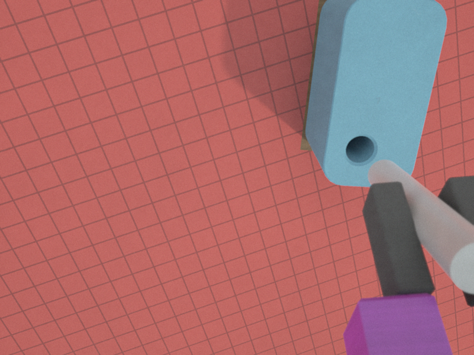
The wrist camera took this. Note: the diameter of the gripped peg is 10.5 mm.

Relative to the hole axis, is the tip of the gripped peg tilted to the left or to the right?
Right
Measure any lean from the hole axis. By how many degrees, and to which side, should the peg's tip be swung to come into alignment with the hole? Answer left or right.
4 degrees, left
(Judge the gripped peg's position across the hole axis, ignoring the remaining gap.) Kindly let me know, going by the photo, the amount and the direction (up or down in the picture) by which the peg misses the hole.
Up, 0.7 mm
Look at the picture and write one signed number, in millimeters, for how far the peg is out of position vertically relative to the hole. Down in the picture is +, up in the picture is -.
-0.7 mm
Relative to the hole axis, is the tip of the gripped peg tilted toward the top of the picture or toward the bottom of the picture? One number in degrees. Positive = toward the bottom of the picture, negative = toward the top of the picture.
+8
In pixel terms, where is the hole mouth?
(360, 150)
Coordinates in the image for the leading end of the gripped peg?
(383, 174)
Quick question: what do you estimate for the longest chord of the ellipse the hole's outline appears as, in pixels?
30 px
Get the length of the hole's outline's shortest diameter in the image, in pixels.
26 px
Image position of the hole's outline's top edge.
(362, 136)
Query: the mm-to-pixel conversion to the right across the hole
2.5
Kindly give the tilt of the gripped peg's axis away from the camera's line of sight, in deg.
20°
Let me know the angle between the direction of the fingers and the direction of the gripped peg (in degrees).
41°
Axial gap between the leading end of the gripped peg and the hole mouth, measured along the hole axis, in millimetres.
27.3 mm
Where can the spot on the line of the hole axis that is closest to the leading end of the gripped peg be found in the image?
(382, 176)
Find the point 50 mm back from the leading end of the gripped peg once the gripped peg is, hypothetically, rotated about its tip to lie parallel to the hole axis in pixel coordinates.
(449, 255)
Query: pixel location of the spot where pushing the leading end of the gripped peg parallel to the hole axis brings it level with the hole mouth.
(362, 148)
